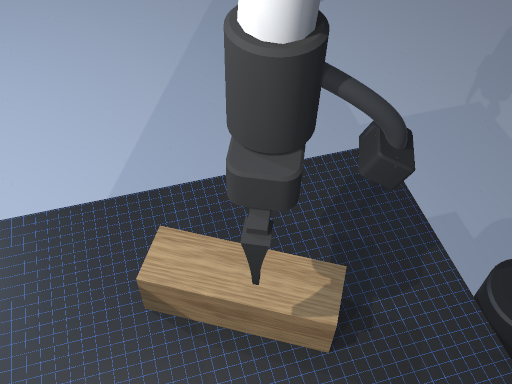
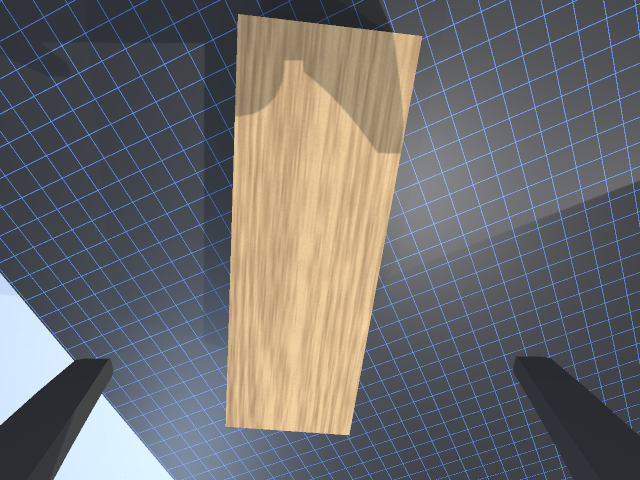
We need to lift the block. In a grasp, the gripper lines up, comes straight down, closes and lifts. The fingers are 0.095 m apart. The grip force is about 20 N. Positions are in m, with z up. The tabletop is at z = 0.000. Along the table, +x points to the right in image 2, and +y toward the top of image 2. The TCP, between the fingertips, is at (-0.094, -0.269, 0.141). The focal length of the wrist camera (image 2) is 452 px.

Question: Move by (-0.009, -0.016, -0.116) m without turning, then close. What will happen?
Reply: It's held firmly, and lifts cleanly.

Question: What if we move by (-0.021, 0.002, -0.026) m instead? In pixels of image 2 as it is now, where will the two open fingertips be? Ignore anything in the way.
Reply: (73, 299) and (406, 298)

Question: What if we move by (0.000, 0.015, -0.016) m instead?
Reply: (126, 277) and (500, 276)
